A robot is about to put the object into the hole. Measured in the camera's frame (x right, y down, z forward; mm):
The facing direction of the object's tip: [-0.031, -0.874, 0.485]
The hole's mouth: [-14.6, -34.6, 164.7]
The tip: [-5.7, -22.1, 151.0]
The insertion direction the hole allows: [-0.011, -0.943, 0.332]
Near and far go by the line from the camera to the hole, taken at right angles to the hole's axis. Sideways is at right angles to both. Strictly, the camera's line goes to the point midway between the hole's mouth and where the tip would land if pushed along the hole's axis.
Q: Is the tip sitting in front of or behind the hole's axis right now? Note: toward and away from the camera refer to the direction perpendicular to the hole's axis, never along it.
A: In front

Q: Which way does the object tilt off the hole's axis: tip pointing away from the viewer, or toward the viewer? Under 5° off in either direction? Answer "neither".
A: Away

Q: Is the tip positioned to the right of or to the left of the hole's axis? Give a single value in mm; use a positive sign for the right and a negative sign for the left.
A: 8

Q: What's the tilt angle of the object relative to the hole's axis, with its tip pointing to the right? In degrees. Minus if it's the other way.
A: -1
